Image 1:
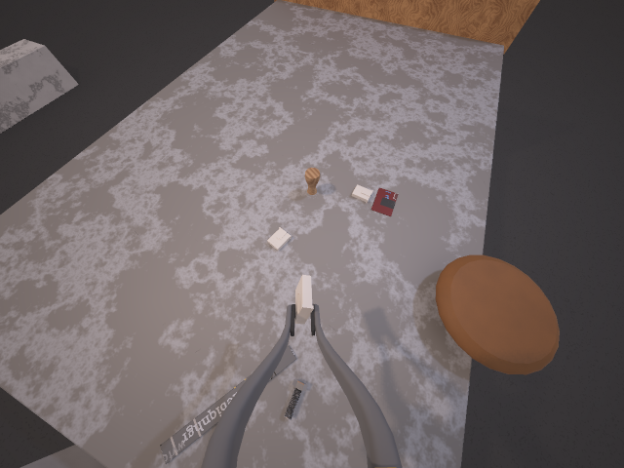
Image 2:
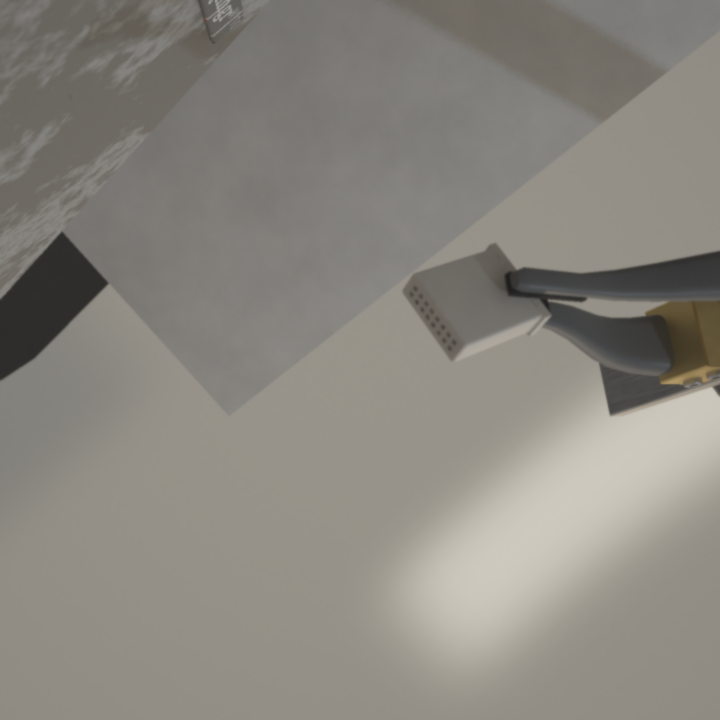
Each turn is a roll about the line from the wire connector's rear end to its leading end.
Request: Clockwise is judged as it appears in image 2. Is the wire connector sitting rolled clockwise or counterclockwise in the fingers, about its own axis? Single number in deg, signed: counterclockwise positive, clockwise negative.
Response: 16.8

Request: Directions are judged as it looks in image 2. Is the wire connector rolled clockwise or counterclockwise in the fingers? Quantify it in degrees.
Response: Counterclockwise, 16.8 degrees

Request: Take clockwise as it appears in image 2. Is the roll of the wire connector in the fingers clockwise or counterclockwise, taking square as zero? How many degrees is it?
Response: Counterclockwise, 16.8 degrees
